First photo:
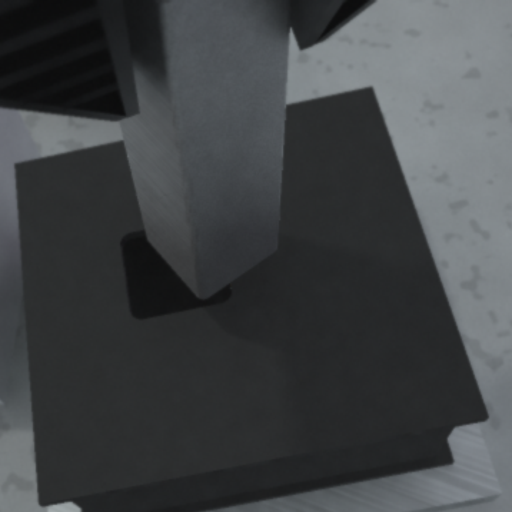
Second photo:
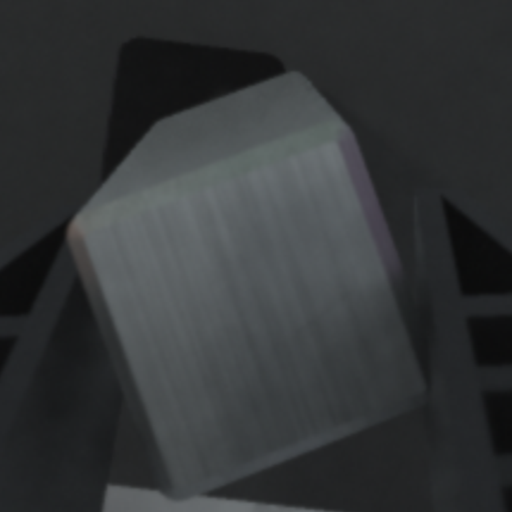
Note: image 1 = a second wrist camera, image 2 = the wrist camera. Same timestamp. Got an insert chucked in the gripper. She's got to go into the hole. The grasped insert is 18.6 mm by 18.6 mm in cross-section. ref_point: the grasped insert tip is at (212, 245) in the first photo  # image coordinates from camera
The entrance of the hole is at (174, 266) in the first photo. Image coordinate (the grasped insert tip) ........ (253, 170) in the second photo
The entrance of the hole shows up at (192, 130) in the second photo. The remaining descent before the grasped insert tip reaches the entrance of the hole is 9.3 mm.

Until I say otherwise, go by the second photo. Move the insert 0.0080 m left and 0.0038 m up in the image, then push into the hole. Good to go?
Not yet. Swing the insert's tail end 3° left, pivoting on its leading end. Twist it 27° clockwise, as seen from its tail end. Then make that move, and guide it straight in.

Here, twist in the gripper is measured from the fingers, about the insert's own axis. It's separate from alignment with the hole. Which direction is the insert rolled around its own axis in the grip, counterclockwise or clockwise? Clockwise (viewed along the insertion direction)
Counterclockwise
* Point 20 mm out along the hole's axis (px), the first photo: (157, 209)
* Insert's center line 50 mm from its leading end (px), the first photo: (191, 28)
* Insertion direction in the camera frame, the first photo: [0.12, 0.39, 0.91]
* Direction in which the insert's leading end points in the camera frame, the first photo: [0.07, 0.41, 0.91]
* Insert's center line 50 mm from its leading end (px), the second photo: (255, 261)
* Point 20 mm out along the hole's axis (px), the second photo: (173, 147)
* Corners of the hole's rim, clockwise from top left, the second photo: (119, 34), (288, 56), (266, 226), (95, 204)
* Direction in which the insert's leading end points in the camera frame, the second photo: [-0.08, 0.04, 1.00]
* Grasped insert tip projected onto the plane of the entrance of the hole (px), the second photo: (257, 161)
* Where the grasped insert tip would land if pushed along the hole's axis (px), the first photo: (216, 269)

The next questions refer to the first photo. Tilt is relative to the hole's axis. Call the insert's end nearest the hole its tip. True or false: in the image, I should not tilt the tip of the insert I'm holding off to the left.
True

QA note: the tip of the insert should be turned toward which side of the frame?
Right
